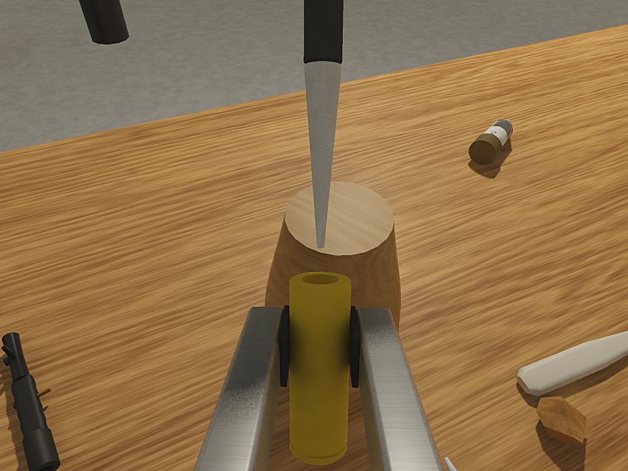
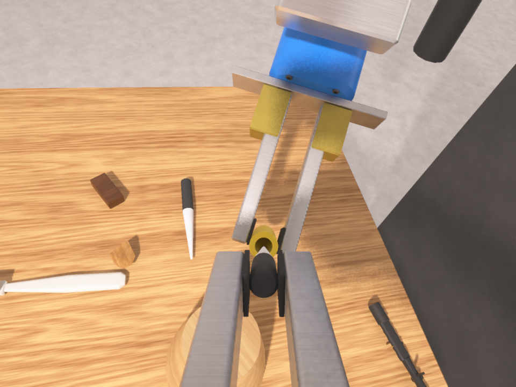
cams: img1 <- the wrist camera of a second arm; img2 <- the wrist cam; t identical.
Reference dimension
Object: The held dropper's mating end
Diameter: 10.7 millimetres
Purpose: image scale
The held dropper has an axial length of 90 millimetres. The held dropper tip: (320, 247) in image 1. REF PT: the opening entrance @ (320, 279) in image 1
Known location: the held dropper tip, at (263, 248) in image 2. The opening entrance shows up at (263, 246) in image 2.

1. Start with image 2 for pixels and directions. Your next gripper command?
It's lined up and straight, so slide it straight in.
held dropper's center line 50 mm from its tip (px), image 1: (322, 74)
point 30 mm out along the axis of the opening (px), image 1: (321, 180)
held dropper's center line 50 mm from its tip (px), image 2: (263, 263)
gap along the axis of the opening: 9.8 mm
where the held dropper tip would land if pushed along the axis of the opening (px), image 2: (263, 246)
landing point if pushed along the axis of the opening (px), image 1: (320, 279)
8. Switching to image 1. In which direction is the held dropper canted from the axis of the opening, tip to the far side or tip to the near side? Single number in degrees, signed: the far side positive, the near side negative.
0
